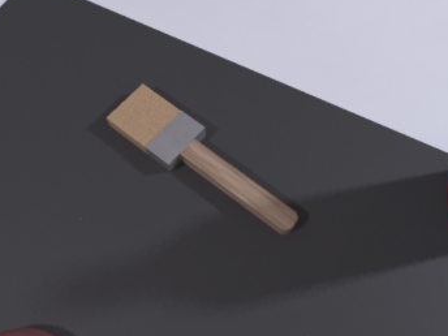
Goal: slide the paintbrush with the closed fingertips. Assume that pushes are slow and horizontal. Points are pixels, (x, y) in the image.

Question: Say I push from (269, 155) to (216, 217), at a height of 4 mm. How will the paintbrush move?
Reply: It slides, and turns clockwise by about 30° (seen from above).
